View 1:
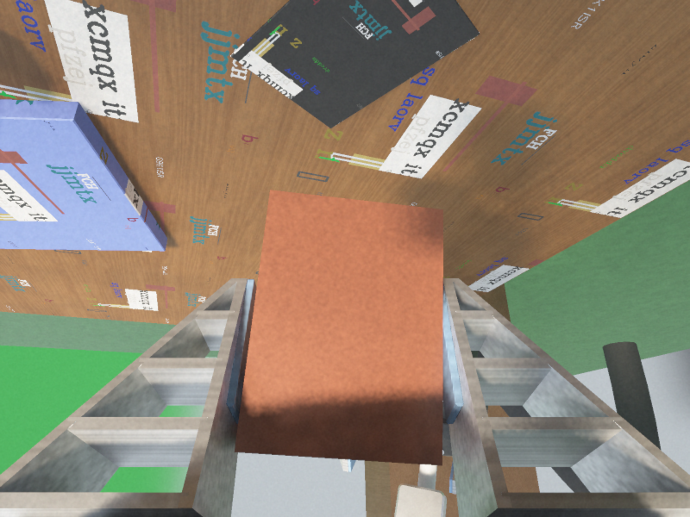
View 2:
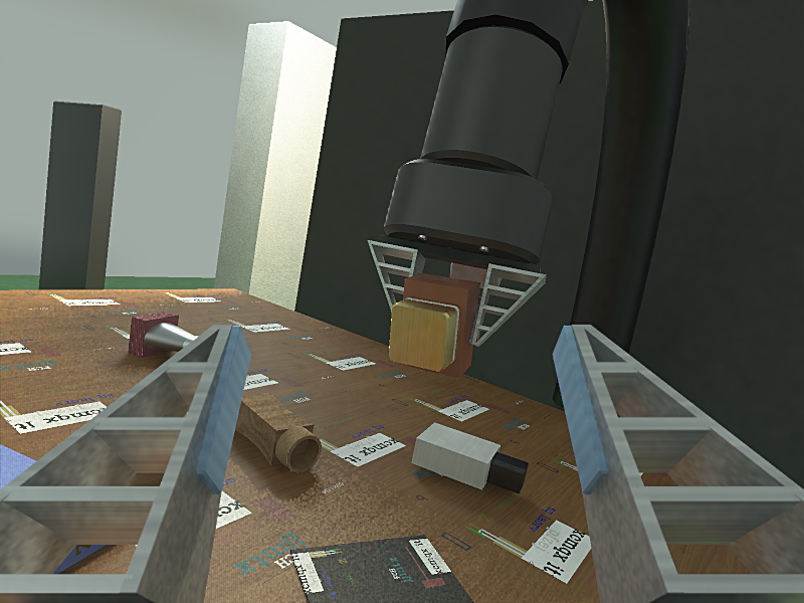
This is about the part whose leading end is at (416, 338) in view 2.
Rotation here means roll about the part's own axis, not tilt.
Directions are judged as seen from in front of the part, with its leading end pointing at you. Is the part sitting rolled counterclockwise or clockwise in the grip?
Counterclockwise
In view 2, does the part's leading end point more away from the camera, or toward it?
Toward
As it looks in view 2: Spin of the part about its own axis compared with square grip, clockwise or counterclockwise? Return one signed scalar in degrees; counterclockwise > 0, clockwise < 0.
4.1
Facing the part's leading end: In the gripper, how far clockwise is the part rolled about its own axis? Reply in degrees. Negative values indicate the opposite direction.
-4.1
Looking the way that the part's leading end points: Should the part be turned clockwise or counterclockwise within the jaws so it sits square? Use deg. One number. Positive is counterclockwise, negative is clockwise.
4.1
